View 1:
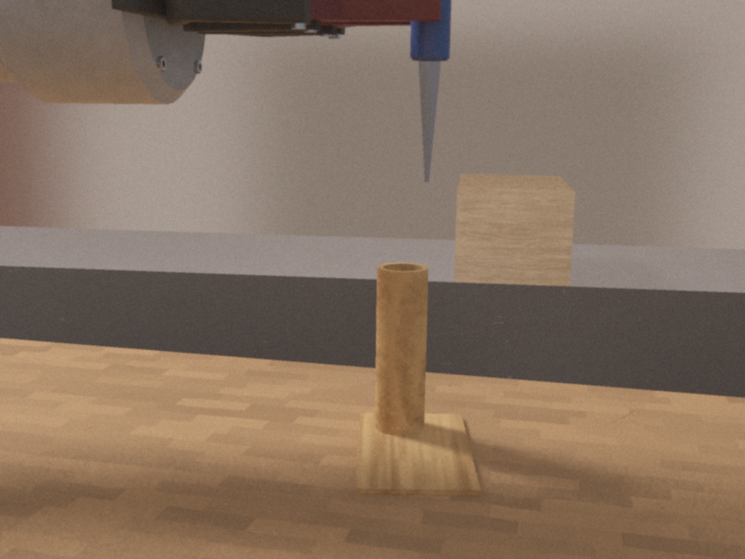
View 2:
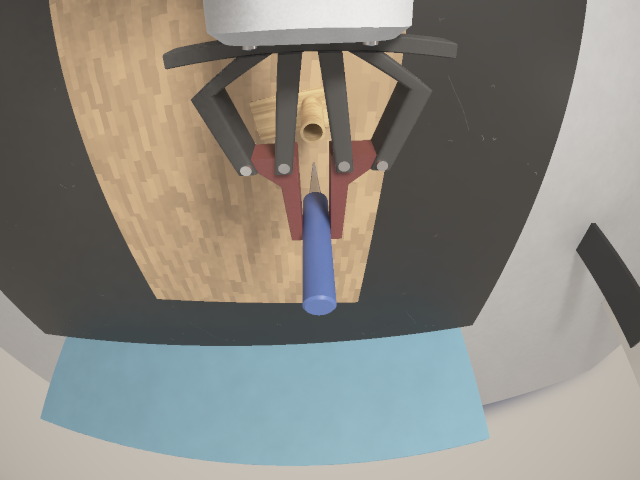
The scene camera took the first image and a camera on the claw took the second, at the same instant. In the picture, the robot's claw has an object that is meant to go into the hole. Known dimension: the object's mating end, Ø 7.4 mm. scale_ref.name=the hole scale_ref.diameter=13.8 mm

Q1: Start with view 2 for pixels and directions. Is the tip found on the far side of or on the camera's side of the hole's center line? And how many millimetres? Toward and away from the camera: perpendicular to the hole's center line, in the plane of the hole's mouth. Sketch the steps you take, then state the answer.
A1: View 2: tip at (313, 162), hole at (312, 132)
View 1: tip at (426, 181), hole at (402, 267)
Let g be the gap along the axis, d the offset away from view 2's camera, and s the offset to the right in view 2
s ≈ 0.0 mm
In view 2 it looks 19.4 mm out along the axis: 0.42 g + 0.91 d = 19.4
In view 1 it looks 29.2 mm out along the axis: 0.98 g - 0.03 d + 0.19 s = 29.2
Solving: g = 30.0 mm, d = 7.5 mm
Final answer: 7.5 mm to the far side
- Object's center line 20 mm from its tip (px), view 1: (428, 121)
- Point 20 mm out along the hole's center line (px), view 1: (403, 209)
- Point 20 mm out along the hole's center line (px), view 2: (313, 145)
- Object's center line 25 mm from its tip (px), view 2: (314, 185)
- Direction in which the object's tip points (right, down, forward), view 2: [-0.04, -0.70, 0.71]
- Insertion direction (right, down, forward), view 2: [-0.04, -0.70, 0.71]
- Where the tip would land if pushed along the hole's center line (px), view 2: (313, 142)
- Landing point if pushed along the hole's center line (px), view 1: (424, 268)
